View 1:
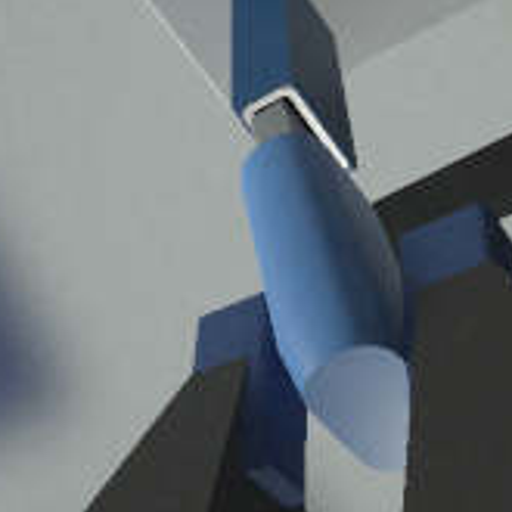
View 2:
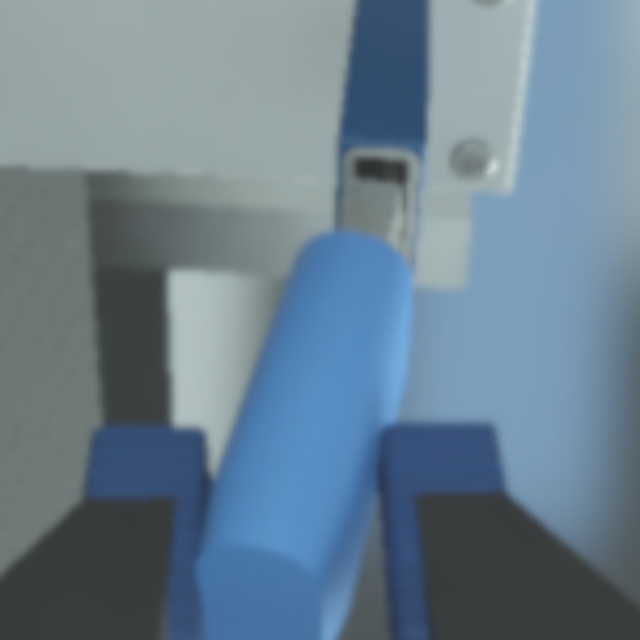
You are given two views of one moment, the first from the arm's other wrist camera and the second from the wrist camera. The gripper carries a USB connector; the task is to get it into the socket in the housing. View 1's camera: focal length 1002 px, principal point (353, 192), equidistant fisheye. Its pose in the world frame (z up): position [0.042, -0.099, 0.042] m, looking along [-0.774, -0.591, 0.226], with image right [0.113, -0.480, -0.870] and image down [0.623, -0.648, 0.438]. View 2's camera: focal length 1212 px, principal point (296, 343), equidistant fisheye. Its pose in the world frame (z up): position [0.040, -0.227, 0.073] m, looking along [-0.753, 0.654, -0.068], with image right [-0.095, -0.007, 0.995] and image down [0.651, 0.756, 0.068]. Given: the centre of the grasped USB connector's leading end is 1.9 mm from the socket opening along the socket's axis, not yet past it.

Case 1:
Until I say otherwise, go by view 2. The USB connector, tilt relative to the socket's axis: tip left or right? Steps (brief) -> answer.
Tip at (377, 232)
30 mm back along its center line: (306, 470)
If it were straight, that would be at (359, 472)
The difference has a component of 53.0 px left
At about 13.32 px/mm, that's 53.0 / 13.32 = 4.0 mm
Its tail end leans asin(4.0 / 30) = 8° that way, so its tip points right
Answer: right
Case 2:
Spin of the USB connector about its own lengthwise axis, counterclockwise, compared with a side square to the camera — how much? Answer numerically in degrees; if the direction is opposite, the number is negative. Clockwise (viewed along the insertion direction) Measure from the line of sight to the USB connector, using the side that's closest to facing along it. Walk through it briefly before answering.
Across its tip, its midline runs from (354, 229) to (401, 235)
Square to the camera, that would run from (354, 225) to (400, 239)
So it's rolled about 11° counterclockwise
Answer: 11
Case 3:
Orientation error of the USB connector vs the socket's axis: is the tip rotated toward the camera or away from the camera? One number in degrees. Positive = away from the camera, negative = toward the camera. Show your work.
If it were straight, the USB connector would be seen about 37° from end-on
It's seen about 38° from end-on
Its tail end leans 38 - 37 = 1° away from the camera, so its tip points toward the camera
Answer: -1
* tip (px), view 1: (293, 144)
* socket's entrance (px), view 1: (296, 140)
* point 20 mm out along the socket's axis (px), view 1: (307, 251)
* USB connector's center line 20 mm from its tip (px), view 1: (325, 244)
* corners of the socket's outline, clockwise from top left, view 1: (250, 113), (287, 93), (340, 167), (305, 185)
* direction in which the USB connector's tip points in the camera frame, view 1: [-0.21, -0.54, 0.82]
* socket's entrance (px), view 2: (378, 213)
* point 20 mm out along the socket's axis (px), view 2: (368, 356)
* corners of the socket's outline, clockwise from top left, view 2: (354, 155), (409, 159), (401, 267), (350, 263)
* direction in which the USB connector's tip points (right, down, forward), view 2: [0.23, -0.66, 0.71]
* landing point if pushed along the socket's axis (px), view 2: (378, 220)
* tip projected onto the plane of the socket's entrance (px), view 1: (292, 135)
